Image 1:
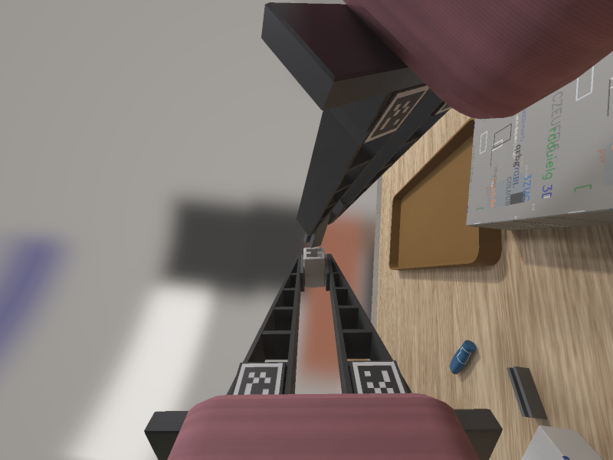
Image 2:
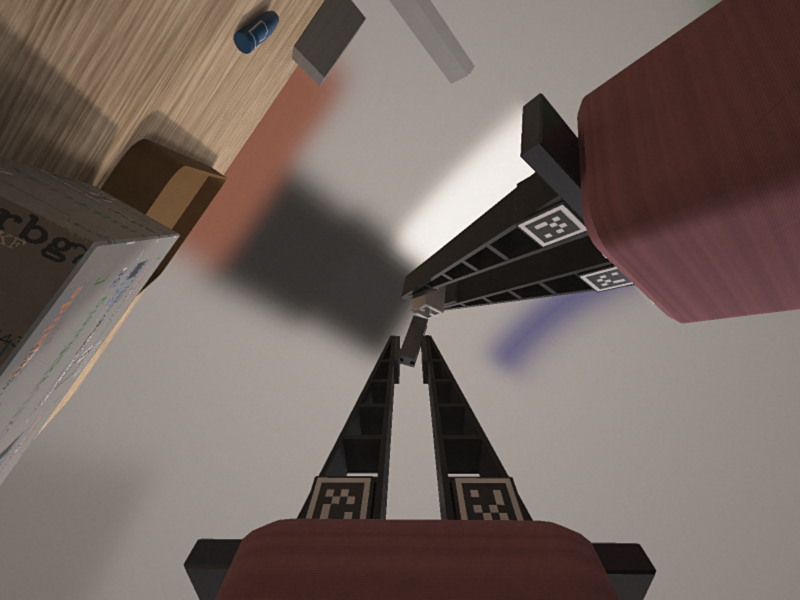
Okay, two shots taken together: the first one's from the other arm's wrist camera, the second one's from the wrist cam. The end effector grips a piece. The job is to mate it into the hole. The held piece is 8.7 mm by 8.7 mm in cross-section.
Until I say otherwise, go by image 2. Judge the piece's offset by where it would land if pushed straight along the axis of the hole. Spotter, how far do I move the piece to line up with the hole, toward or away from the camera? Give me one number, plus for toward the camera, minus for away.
+6.1 mm
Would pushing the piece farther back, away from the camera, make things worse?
Yes
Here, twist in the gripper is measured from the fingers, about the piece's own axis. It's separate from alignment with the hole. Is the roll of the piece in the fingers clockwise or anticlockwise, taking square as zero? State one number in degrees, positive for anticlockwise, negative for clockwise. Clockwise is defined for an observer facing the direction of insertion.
-3.4
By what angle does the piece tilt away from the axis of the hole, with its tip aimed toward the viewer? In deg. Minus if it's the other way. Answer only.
-12.6
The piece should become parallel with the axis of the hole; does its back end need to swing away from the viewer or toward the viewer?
away
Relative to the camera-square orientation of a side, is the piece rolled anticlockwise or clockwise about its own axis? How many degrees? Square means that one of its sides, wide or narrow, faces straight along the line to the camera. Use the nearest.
Hard to tell from this view: somewhere between 2.0° clockwise and 29.0° anticlockwise. A closer look or another angle would help.
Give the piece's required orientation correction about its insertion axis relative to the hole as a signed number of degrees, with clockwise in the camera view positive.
38.9°
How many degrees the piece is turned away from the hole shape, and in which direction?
38.9° counterclockwise
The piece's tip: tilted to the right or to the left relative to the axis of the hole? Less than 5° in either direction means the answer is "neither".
right
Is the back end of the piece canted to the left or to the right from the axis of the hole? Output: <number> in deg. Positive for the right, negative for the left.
-10.3
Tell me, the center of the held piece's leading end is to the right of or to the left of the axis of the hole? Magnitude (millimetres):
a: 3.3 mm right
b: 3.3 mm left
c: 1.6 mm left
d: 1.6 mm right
b
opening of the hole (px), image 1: (314, 252)
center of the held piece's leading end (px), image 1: (311, 243)
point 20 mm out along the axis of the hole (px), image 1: (313, 225)
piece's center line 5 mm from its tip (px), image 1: (313, 237)
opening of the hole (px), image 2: (427, 312)
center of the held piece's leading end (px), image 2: (420, 321)
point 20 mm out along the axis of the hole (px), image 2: (423, 346)
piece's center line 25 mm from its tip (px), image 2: (407, 357)
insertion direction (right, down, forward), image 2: [0.13, -0.87, 0.47]
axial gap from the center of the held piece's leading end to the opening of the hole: 3.2 mm
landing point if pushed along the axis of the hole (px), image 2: (420, 316)
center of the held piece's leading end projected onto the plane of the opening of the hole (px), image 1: (312, 247)
